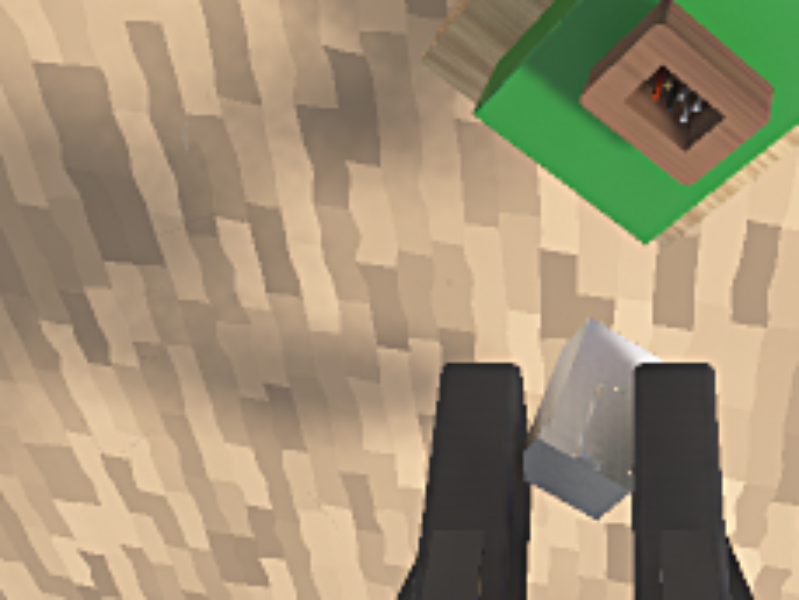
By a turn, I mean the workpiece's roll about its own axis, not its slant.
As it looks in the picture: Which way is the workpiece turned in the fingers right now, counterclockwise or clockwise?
clockwise

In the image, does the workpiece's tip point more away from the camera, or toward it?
away
